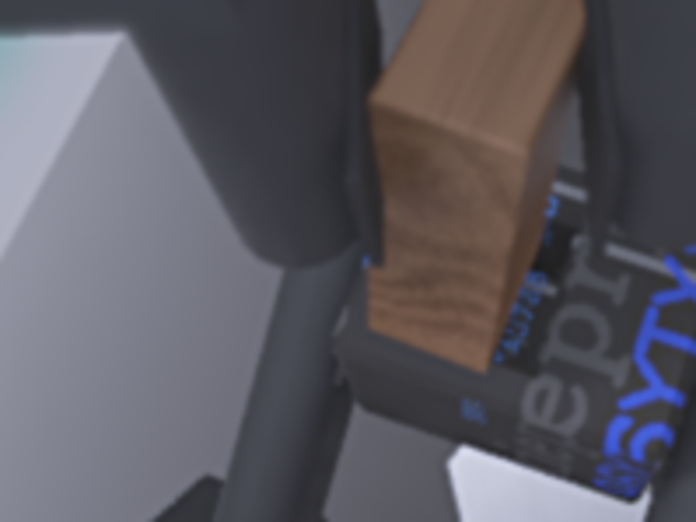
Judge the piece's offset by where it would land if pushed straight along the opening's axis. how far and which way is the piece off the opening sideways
4.8 mm left
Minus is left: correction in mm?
4.8 mm
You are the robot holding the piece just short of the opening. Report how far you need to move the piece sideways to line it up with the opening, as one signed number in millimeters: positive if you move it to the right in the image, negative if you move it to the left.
+4.8 mm
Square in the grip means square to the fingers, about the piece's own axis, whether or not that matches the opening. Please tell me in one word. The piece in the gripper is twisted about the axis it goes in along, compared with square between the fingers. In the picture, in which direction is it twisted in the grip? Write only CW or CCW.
CW
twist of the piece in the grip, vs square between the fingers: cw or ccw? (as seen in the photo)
cw
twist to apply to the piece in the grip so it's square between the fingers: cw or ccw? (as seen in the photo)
ccw
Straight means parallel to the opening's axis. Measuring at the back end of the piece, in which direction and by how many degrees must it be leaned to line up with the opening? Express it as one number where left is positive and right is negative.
+6°
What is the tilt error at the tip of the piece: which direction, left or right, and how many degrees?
Left, 6°
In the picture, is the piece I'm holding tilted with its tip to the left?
Yes
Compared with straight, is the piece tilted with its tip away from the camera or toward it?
It's tilted with its tip toward the camera.
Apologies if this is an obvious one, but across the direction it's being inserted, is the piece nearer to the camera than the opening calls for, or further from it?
nearer
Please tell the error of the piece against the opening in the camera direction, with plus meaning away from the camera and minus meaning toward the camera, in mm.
-5.6 mm
